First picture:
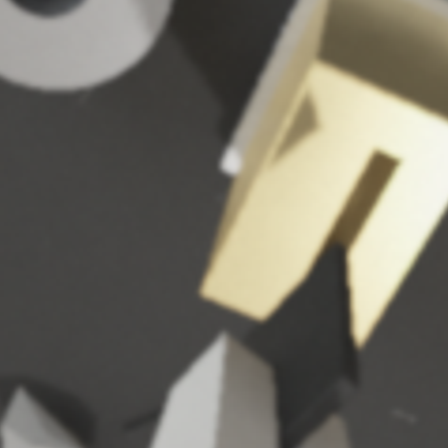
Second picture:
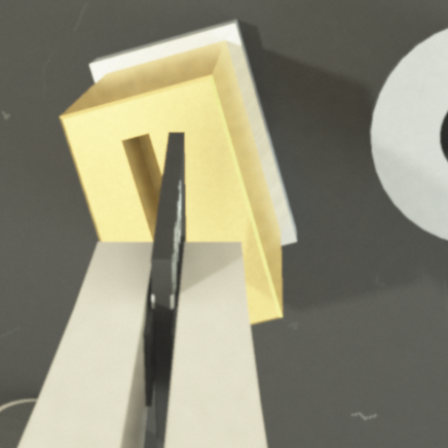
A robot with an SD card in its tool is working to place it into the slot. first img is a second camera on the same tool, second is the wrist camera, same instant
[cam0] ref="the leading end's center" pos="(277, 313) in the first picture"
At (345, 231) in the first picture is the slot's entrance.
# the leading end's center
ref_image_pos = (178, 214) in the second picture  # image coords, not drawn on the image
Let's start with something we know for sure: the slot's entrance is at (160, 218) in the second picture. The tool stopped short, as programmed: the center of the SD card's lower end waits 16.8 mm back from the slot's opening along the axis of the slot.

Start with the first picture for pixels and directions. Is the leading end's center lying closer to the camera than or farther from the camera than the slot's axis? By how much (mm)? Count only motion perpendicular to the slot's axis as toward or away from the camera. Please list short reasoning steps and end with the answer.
The first picture: leading end at (277, 313), slot at (345, 231)
The second picture: leading end at (178, 214), slot at (160, 218)
Let g be the gap along the axis, d the offset away from the first picture's camera, and s the offset to the right in the first picture
s ≈ -7.1 mm
In the first picture it looks 10.7 mm out along the axis: 0.53 g + 0.85 d + 0.04 s = 10.7
In the second picture it looks -1.3 mm out along the axis: 0.33 g - 0.55 d + 0.77 s = -1.3
Solving: g = 16.8 mm, d = 2.5 mm
=> Farther, 2.5 mm
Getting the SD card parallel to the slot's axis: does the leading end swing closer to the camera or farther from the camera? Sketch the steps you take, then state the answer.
If it were straight, the SD card would be seen about 37° from end-on
It's seen about 27° from end-on
Its rear end leans 37 - 27 = 10° closer to the camera, so its leading end points farther from the camera
=> Closer
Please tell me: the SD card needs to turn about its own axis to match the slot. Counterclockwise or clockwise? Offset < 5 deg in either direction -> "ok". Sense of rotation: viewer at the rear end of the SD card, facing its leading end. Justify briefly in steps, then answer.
Across its leading end, its midline runs from (270, 308) to (284, 318)
Matched to the slot, that would run from (269, 310) to (285, 317)
So it's rolled about 16° clockwise
=> Counterclockwise
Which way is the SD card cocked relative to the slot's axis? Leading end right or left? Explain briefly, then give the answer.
Leading end at (277, 313)
10 mm back along its center line: (274, 353)
If it were straight, that would be at (268, 365)
The difference has a component of 4.9 px right
At about 8.89 px/mm, that's 4.9 / 8.89 = 0.6 mm
Its rear end leans asin(0.6 / 10) = 3° that way, so its leading end points left
=> Left
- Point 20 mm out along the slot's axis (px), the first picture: (336, 320)
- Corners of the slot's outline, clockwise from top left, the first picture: (374, 145), (405, 159), (319, 308), (291, 296)
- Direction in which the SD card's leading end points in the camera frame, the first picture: [0.00, -0.37, 0.93]
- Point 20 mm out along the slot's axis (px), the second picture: (142, 265)
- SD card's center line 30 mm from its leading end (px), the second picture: (165, 351)
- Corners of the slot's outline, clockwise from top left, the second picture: (121, 140), (149, 132), (198, 294), (171, 300)
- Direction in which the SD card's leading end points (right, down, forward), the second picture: [0.00, -0.37, 0.93]
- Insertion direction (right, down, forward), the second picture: [0.05, -0.19, 0.98]
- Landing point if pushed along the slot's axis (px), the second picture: (189, 180)
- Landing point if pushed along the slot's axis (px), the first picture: (290, 239)
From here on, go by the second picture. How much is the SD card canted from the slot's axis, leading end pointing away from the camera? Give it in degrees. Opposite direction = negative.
-9
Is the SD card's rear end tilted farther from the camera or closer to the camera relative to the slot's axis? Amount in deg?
Farther, 9 deg
